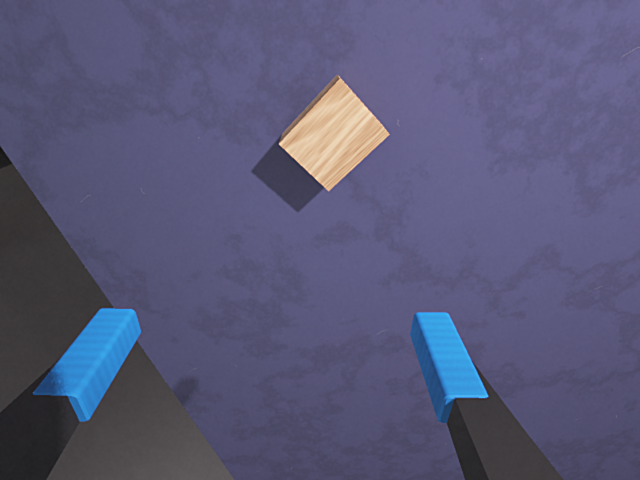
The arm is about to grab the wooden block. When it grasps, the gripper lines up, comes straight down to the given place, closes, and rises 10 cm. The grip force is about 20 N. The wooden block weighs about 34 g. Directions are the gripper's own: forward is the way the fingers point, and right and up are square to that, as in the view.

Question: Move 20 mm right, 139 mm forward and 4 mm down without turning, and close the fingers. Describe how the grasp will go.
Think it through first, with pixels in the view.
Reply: Open fingertips: (264, 178) and (390, 180)
Their height above the table: 18 mm
Way in: clear.
The fingers overlap it by 10 mm from their tips.
They meet a corner or a slope.
That's too steep for friction to hold.
Answer: It slips out as the fingers close.

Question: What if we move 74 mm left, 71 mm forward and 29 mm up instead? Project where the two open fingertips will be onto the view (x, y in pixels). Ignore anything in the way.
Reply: (20, 150) and (212, 155)

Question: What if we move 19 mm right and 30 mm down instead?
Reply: (215, 388) and (453, 389)
